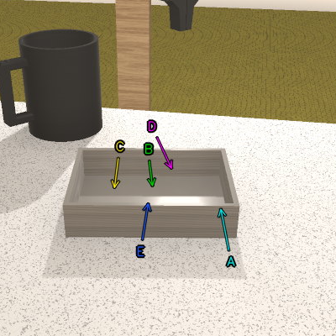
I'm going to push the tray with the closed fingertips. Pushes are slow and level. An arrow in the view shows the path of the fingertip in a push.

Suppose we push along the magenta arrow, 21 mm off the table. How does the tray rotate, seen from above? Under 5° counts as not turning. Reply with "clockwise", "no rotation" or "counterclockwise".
clockwise
